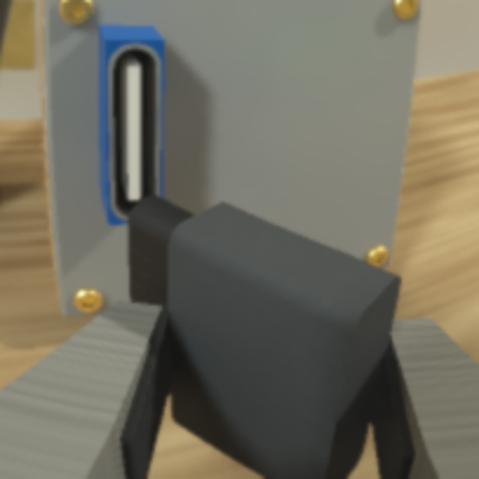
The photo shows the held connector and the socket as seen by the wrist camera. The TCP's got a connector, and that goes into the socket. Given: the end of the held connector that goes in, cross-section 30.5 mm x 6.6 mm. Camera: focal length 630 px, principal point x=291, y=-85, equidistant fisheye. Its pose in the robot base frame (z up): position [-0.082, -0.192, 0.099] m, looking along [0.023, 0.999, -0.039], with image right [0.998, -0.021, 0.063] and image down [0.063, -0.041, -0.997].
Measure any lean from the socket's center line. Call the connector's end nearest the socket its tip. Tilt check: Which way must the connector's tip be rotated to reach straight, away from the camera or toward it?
The tip must be rotated 11.9° away from the camera.

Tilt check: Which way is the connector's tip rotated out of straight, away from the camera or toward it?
The tip is rotated 11.9° toward the camera.

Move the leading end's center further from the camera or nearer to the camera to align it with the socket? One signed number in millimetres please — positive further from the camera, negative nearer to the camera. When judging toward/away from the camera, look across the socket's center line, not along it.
-9.5

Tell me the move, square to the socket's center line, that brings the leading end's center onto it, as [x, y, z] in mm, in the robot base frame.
[3.3, 1.3, 11.0]

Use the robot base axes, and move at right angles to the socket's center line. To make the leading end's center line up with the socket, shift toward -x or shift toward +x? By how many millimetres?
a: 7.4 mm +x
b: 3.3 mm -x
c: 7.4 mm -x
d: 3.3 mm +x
d

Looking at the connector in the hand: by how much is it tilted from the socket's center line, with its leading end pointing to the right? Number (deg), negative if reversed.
-30.2

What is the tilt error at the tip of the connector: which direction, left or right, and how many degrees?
Left, 30.2°

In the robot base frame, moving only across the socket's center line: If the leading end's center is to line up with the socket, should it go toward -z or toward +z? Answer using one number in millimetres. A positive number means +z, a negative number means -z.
11.0

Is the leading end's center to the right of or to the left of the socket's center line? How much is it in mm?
Left, 6.7 mm

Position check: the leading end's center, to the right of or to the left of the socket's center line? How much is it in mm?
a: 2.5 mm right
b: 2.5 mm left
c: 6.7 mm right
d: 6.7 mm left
d

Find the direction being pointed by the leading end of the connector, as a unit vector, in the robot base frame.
[-0.81, 0.58, 0.02]

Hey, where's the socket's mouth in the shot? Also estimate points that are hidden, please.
x=134, y=137

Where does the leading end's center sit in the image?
x=146, y=292

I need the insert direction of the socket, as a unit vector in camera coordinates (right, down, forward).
[-0.39, -0.06, 0.92]

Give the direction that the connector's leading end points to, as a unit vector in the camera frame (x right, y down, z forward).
[-0.82, -0.10, 0.56]

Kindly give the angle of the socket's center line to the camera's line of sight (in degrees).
24.9 deg

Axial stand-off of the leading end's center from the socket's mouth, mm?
27.9 mm

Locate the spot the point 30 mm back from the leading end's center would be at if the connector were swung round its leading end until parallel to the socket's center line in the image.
x=215, y=460

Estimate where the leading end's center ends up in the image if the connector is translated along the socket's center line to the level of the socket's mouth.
x=114, y=196
